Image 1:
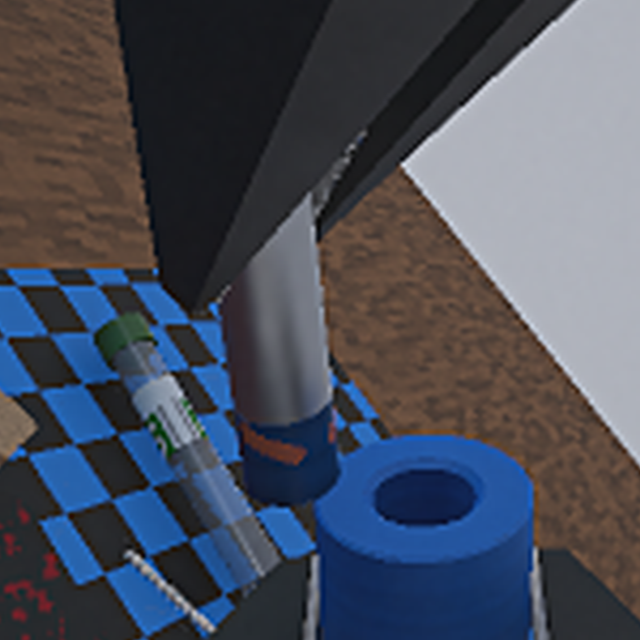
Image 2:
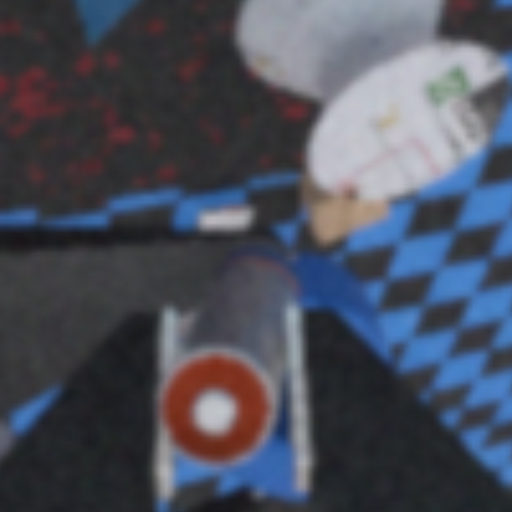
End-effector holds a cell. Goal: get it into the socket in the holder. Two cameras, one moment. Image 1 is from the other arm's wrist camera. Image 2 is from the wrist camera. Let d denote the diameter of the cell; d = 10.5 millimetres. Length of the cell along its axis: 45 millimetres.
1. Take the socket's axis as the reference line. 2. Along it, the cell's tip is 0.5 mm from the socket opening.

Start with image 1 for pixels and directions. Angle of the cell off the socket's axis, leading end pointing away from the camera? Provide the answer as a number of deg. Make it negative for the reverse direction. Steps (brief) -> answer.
Leading end at (293,479)
20 mm back along its center line: (272,321)
If it were straight, that would be at (282,314)
The difference has a component of 5.7 px toward the camera
At about 4.19 px/mm, that's 5.7 / 4.19 = 1.4 mm
Its rear end leans asin(1.4 / 20) = 4° that way, so its leading end points away from the camera
=> 4

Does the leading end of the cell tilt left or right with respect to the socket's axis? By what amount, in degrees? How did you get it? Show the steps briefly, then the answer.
Leading end at (293,479)
20 mm back along its center line: (272,321)
If it were straight, that would be at (282,314)
The difference has a component of 9.1 px left
At about 9.85 px/mm, that's 9.1 / 9.85 = 0.9 mm
Its rear end leans asin(0.9 / 20) = 3° that way, so its leading end points right
=> right, 3 degrees

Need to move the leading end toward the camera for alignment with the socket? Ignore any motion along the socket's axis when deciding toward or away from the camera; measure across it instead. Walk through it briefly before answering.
Image 1: leading end at (293,479), socket at (424,490)
Image 2: leading end at (257,288), socket at (300,400)
Let g be the gap along the axis, d the offset away from image 1's camera, and s the offset to the right in image 1
s ≈ -14.3 mm
In image 1 it looks 1.6 mm out along the axis: 0.83 g + 0.56 d + 0.04 s = 1.6
In image 2 it looks -3.8 mm across the axis (right is positive): 0.89 d + 0.46 s = -3.8
Solving: g = 0.5 mm, d = 3.1 mm
=> yes
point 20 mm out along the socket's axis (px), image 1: (422,325)
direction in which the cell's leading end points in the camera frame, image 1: [0.03, 0.90, 0.44]
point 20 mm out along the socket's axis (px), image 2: (306,461)
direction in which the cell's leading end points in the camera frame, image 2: [0.03, -0.01, 1.00]
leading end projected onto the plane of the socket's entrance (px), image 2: (257,287)
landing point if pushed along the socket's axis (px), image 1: (293,483)
